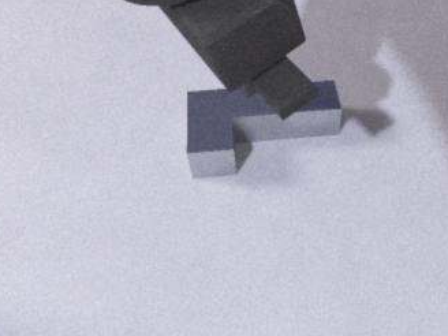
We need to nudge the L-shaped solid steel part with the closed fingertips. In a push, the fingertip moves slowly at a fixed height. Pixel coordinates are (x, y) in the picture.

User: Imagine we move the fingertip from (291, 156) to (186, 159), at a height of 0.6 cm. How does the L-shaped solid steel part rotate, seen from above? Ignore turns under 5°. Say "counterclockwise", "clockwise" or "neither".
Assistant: clockwise
